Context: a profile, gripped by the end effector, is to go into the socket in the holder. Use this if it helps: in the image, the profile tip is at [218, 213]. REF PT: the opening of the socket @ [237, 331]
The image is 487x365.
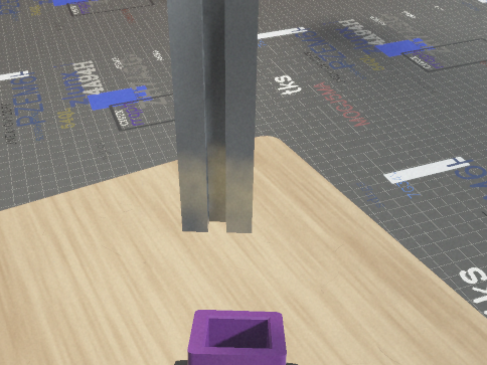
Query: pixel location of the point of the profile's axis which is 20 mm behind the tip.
[217, 129]
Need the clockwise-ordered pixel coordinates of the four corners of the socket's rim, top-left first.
[208, 316], [267, 318], [269, 347], [204, 345]
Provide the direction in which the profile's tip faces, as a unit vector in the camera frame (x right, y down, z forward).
[-0.03, 0.75, 0.66]
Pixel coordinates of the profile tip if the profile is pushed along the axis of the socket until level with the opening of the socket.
[217, 332]
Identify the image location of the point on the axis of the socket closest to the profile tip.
[241, 213]
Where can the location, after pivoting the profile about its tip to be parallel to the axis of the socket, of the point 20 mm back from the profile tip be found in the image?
[220, 122]
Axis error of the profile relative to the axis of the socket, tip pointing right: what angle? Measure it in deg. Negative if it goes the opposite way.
1
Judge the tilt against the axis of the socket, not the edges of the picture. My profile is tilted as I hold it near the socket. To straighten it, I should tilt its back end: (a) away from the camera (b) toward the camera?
a
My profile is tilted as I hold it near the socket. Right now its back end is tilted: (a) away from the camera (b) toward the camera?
b
